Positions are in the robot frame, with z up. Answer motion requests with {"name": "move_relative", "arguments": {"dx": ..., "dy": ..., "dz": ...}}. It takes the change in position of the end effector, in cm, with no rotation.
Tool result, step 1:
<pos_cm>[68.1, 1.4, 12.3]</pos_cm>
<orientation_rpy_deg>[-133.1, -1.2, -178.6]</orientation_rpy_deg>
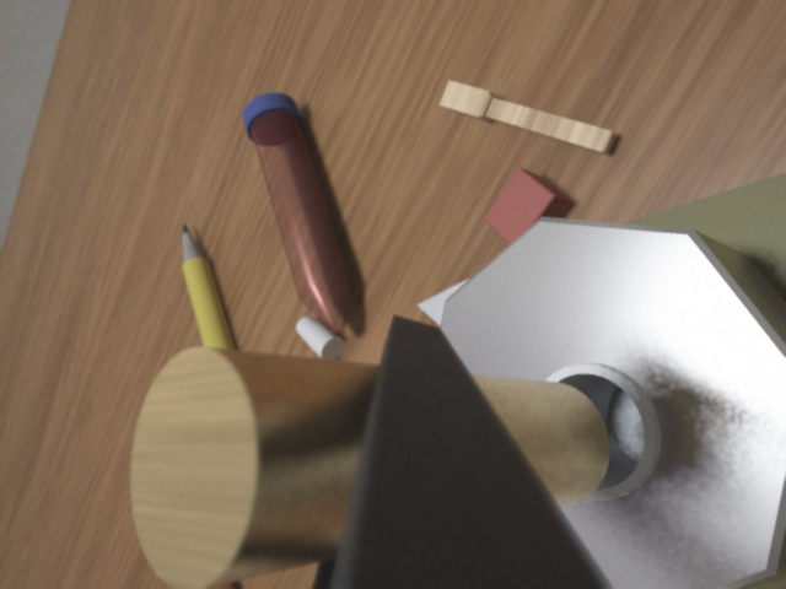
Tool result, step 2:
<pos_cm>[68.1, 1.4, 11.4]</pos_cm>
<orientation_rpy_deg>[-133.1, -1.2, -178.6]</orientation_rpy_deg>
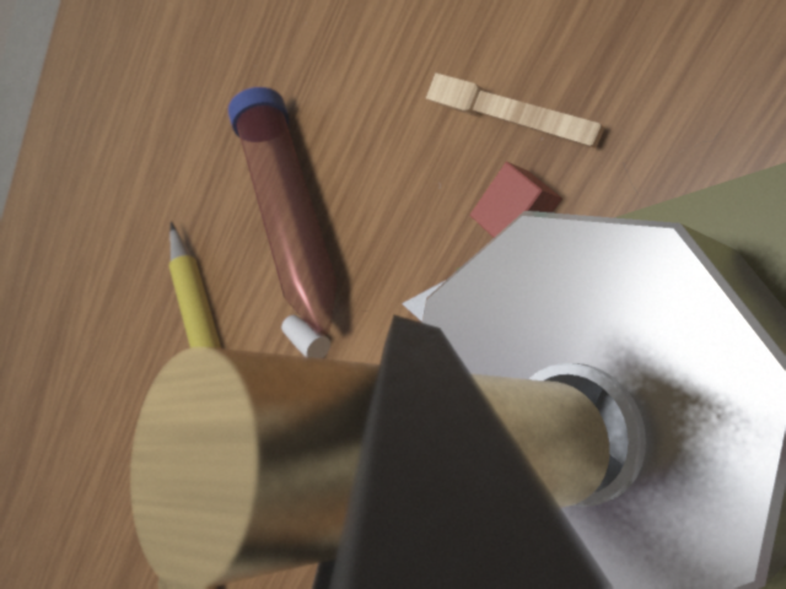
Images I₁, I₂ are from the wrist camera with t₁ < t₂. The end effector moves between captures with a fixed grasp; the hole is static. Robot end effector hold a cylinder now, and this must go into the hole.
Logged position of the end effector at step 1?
[68.1, 1.4, 12.3]
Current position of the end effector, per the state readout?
[68.1, 1.4, 11.4]
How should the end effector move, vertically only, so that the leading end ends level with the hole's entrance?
{"name": "move_relative", "arguments": {"dx": 0.0, "dy": 0.0, "dz": -1.0}}
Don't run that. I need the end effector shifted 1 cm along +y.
{"name": "move_relative", "arguments": {"dx": 0.0, "dy": 1.0, "dz": 0.0}}
